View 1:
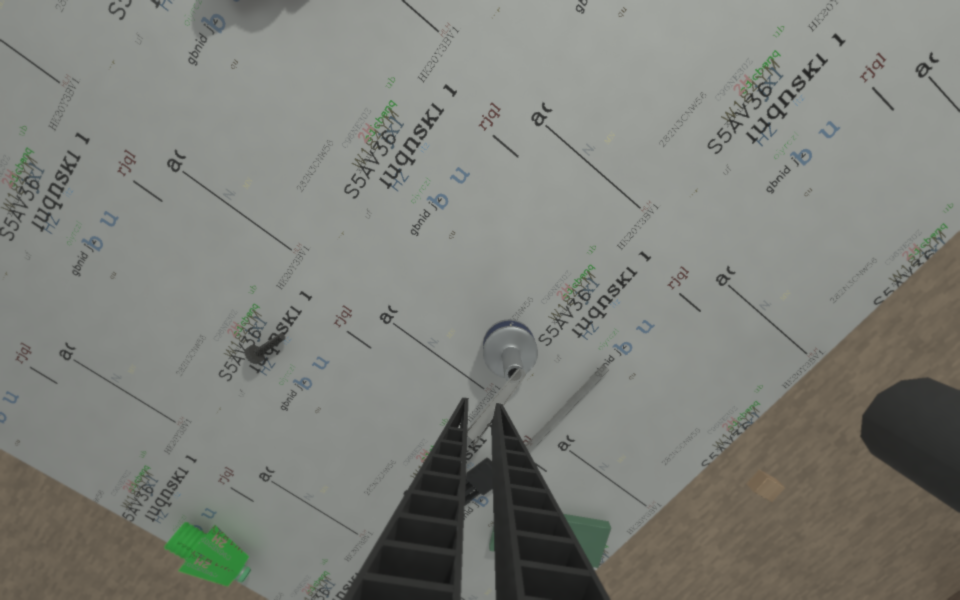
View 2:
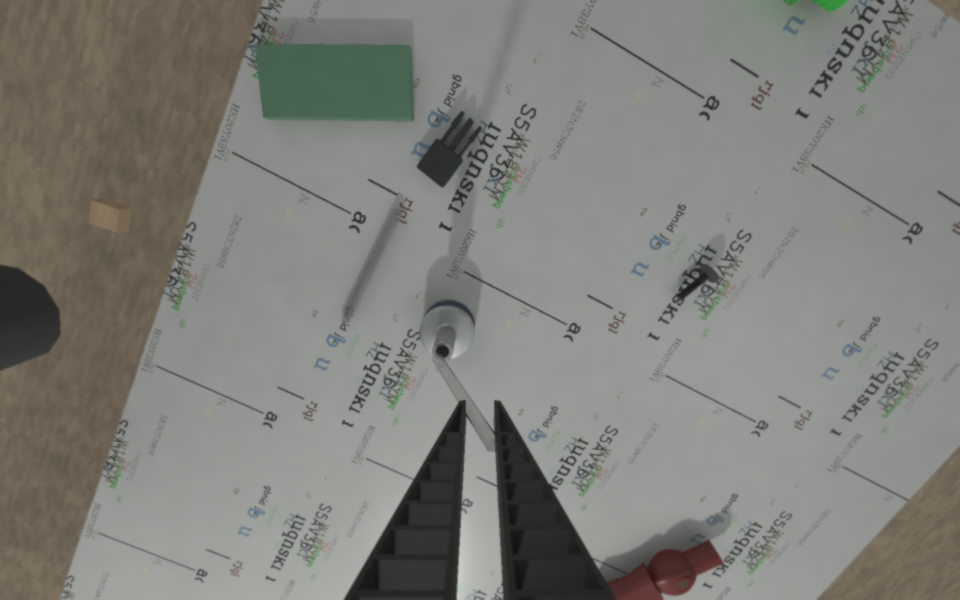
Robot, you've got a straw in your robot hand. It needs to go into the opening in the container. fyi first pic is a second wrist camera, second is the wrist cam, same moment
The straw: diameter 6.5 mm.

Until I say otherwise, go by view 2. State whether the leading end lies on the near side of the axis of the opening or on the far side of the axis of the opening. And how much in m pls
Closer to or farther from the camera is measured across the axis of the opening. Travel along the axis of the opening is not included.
0.0035 m to the far side
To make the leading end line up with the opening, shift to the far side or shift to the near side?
Near side
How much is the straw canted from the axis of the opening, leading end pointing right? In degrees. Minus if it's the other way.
-20
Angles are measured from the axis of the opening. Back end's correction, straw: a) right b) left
b
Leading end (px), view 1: x=520, y=373
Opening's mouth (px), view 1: x=514, y=374
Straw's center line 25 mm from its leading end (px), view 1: x=509, y=387
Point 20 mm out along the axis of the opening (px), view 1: x=517, y=389
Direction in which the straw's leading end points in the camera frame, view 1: [0.34, -0.15, 0.93]
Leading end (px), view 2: x=437, y=358
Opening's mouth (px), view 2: x=442, y=351
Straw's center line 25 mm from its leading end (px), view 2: x=448, y=376
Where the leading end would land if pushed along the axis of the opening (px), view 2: x=437, y=356
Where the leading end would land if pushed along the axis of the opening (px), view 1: x=520, y=371
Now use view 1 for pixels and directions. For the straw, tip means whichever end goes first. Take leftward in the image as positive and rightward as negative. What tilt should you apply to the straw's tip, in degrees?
18°
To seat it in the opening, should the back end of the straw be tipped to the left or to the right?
right
